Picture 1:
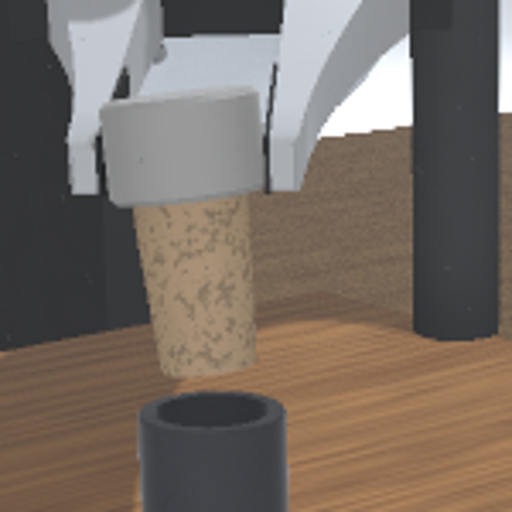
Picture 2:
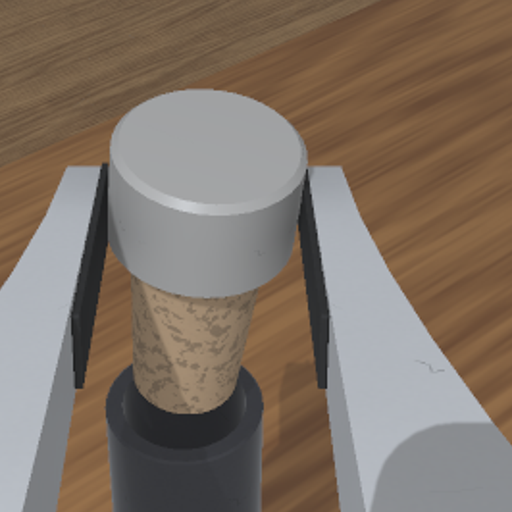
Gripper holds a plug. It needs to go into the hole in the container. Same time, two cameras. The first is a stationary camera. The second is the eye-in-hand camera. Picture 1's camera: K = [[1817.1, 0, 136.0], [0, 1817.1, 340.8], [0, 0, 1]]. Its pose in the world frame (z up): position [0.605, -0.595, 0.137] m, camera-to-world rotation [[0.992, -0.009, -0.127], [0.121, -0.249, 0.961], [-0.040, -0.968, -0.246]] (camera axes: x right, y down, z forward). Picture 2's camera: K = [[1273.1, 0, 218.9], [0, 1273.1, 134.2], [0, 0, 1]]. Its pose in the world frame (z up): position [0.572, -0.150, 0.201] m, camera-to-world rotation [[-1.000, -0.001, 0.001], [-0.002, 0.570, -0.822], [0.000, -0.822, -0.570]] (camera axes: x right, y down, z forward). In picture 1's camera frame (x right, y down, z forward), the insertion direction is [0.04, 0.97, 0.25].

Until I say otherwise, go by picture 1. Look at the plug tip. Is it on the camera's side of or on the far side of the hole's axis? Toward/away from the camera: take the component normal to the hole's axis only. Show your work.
Picture 1: lower end at [209, 365], hole at [211, 410]
Picture 2: lower end at [185, 373], hole at [184, 401]
Let g be the gap along the axis, d the offset away from picture 1's camera, and s the offset to the right in picture 1
s ≈ -0.2 mm
In picture 1 it looks 7.7 mm out along the axis: 0.96 g + 0.28 d = 7.7
In picture 2 it looks 4.4 mm out along the axis: 0.69 g - 0.73 d - 0.04 s = 4.4
Solving: g = 7.7 mm, d = 1.2 mm
So: far side
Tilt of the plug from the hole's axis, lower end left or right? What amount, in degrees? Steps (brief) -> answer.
Lower end at [209, 365]
30 mm back along its center line: [189, 193]
If it were straight, that would be at [203, 193]
The difference has a component of 14.9 px left
At about 5.94 px/mm, that's 14.9 / 5.94 = 2.5 mm
Its top leans asin(2.5 / 30) = 5° that way, so its lower end points right
So: 5° right
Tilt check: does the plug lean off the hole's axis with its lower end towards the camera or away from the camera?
towards
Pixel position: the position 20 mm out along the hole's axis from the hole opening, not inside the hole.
[208, 297]
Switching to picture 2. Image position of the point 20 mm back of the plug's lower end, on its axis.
[194, 283]
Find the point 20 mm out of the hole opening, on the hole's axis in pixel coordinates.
[182, 310]
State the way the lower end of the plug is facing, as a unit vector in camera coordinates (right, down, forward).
[-0.09, 0.78, 0.61]
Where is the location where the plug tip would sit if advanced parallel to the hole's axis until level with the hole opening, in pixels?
[185, 406]
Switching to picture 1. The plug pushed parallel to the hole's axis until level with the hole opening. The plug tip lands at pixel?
[210, 408]
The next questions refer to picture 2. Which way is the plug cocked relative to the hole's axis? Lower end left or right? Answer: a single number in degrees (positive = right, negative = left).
-5
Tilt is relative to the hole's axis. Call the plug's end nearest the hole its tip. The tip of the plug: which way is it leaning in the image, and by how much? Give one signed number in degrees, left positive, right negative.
5°
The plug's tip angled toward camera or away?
away
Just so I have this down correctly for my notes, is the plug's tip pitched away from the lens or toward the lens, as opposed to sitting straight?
Away
